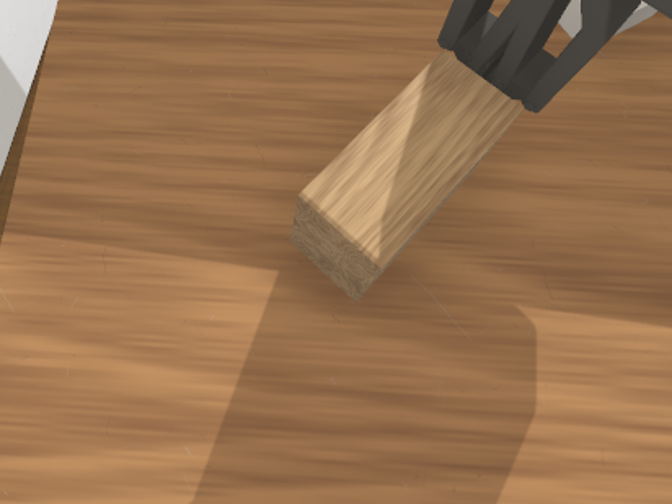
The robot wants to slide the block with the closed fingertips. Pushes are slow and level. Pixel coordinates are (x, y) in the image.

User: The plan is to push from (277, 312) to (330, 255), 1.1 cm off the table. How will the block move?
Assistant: It slides along with almost no turn.
